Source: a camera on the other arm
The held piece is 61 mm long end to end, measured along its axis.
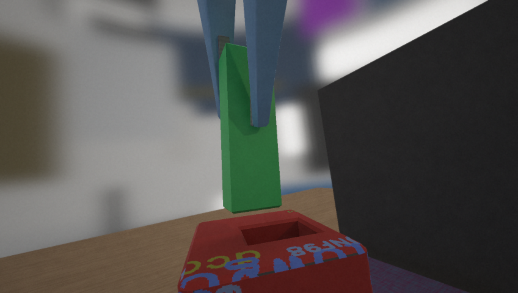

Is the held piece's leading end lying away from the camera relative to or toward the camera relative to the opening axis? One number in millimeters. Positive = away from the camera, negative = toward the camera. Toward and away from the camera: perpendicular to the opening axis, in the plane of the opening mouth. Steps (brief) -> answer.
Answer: Tip at [251, 208], opening at [277, 229]
Gap along the axis ≈ 10.0 mm
Pushed straight in, it lands at [253, 235]
Its miss has a component of 4.7 px toward the camera
Scale that way ≈ 0.87 px/mm
Offset = 4.7 / 0.87 = 5.4 mm
Answer: -5.4
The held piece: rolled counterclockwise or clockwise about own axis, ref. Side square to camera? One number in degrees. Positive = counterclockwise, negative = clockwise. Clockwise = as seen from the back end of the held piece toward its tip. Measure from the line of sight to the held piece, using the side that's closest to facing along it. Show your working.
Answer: Across its tip, its midline runs from [229, 211] to [272, 205]
Square to the camera, that would run from [228, 209] to [274, 206]
So it's rolled about 21° counterclockwise
Answer: 21
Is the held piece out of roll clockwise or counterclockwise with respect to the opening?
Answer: counterclockwise
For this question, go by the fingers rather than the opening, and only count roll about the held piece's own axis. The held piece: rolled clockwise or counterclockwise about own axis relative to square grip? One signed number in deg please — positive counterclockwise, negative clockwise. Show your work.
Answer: Across its tip, its midline runs from [229, 211] to [272, 205]
Square in the fingers, that would run from [231, 212] to [269, 204]
So it's rolled about 14° clockwise
Answer: -14
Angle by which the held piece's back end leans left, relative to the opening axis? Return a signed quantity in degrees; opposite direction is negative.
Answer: -2
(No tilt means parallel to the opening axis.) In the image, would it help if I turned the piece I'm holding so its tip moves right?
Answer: Yes
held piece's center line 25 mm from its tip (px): [248, 142]
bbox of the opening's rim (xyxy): [240, 218, 320, 244]
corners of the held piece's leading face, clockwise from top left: [225, 208], [266, 203], [278, 207], [233, 213]
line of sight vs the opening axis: 73°
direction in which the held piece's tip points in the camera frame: [0.05, 0.99, -0.12]
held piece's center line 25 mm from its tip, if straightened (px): [246, 142]
